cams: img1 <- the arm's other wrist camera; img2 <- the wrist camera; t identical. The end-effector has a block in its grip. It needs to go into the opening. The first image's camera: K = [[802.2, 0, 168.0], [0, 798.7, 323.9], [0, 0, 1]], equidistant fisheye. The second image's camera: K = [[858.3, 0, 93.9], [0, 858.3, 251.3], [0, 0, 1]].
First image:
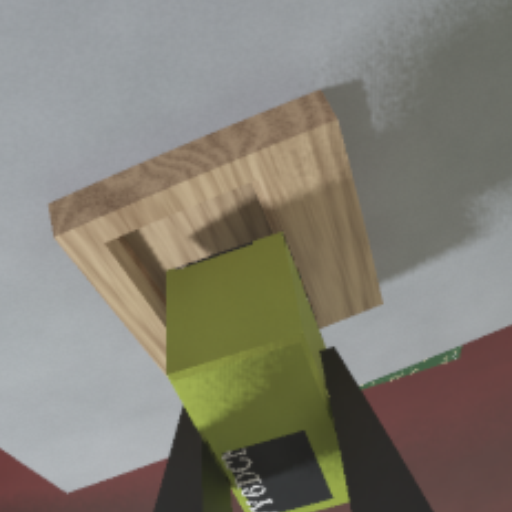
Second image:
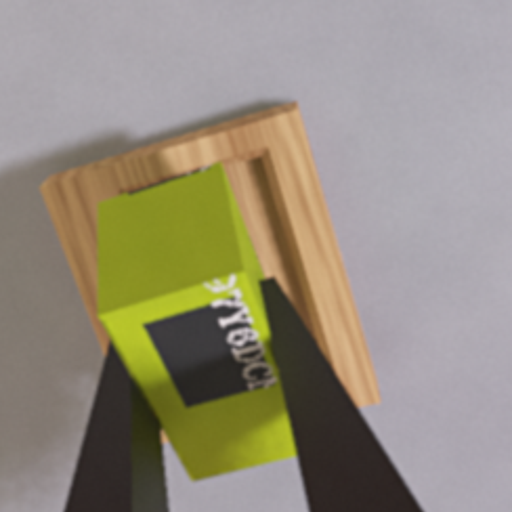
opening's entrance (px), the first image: (223, 285)
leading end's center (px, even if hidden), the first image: (260, 332)
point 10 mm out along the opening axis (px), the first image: (236, 324)
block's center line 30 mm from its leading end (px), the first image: (275, 439)
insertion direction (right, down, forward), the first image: [-0.22, -0.80, 0.55]
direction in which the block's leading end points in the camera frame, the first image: [0.00, -0.62, 0.78]
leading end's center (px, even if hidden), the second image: (197, 268)
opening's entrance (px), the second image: (230, 286)
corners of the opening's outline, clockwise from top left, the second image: (131, 195), (260, 158), (326, 375), (203, 399)
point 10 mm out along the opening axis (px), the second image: (226, 307)
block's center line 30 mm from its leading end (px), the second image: (214, 385)
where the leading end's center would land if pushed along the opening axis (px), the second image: (202, 252)
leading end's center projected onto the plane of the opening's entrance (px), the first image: (249, 300)
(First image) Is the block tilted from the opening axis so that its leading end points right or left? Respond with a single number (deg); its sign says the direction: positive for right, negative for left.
7
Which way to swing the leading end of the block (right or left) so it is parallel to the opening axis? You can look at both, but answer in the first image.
left
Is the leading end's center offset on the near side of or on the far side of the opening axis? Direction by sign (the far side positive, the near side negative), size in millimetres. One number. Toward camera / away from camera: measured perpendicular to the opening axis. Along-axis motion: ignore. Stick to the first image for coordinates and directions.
8.2
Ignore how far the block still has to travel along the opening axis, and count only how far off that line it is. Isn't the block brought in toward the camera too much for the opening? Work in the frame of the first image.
No
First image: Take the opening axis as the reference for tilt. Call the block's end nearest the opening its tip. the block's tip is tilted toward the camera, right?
no
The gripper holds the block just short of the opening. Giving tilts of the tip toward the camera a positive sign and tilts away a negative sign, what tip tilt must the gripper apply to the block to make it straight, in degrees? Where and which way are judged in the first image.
+20°
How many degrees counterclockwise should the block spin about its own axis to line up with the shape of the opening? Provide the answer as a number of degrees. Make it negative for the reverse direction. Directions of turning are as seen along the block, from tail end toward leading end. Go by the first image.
-1
